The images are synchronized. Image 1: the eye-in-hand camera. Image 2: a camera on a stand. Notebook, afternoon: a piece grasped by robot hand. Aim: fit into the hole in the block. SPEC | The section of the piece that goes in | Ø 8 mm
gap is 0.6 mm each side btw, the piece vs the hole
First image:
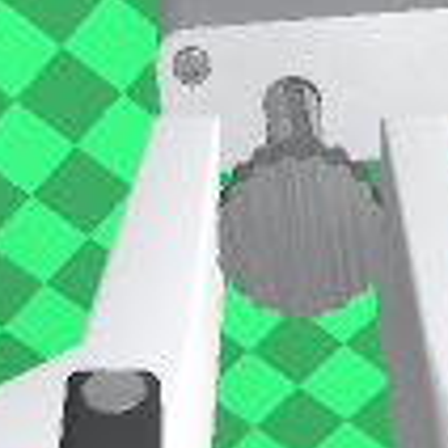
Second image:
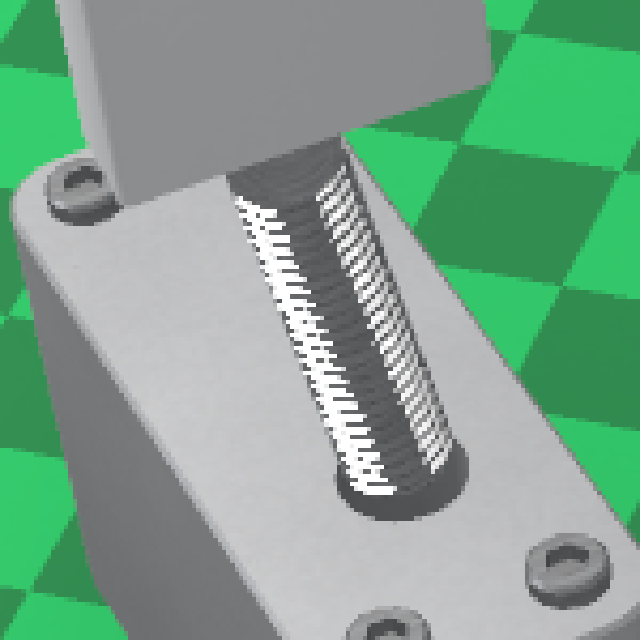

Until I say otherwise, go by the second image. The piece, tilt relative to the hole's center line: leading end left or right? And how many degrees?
8° right
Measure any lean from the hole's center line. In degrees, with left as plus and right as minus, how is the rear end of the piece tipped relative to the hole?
+8°
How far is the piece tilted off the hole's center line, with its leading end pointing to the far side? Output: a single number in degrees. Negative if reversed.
5
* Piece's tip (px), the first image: (292, 107)
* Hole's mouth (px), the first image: (292, 103)
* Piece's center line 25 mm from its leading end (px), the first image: (295, 154)
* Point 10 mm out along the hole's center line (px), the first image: (296, 130)
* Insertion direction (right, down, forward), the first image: [-0.06, -0.47, 0.88]
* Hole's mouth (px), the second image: (402, 473)
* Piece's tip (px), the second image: (398, 455)
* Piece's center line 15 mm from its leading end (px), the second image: (342, 310)
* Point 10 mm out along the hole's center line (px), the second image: (384, 365)
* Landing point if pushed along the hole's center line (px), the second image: (401, 473)
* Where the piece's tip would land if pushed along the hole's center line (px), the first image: (292, 103)
